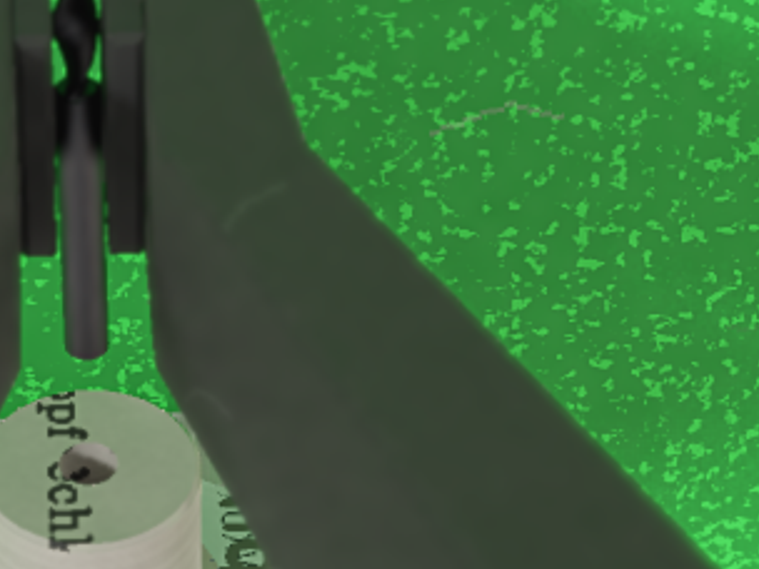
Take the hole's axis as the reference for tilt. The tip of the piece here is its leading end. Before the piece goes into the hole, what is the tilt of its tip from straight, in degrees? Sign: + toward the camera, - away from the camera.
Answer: -3°
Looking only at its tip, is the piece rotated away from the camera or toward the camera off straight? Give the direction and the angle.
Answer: Away from the camera, 3°
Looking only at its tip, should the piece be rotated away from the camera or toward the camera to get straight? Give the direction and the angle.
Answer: Toward the camera, 3°
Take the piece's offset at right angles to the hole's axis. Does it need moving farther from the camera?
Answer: No.
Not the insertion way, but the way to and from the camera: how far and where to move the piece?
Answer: 5 mm closer to the camera
